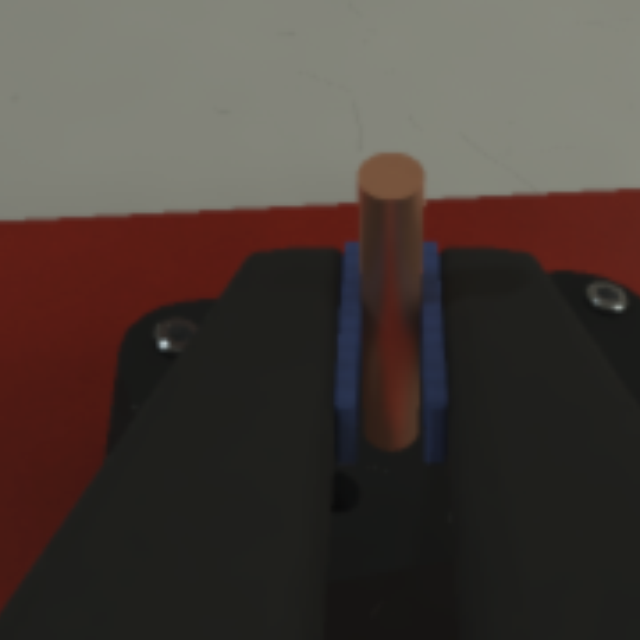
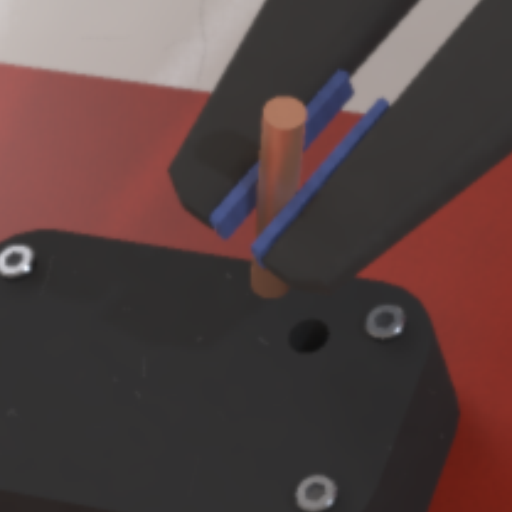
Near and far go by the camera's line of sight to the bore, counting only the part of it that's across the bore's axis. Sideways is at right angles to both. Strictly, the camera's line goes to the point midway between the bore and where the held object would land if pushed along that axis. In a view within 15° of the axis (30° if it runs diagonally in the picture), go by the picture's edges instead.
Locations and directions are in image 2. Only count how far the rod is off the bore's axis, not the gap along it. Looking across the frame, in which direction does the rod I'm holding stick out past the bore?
To the left.

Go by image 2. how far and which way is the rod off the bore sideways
1 mm left

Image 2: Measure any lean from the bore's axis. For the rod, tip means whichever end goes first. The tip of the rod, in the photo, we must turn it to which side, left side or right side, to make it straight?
right

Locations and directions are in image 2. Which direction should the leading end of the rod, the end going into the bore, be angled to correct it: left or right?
right

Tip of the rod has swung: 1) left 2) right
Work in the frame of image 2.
1

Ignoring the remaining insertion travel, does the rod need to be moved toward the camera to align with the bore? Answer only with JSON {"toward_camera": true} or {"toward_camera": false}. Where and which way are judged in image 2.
{"toward_camera": true}

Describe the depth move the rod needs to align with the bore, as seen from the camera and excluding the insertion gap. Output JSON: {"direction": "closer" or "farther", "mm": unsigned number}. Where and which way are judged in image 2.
{"direction": "closer", "mm": 3}

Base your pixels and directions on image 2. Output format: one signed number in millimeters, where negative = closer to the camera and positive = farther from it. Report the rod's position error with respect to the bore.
3
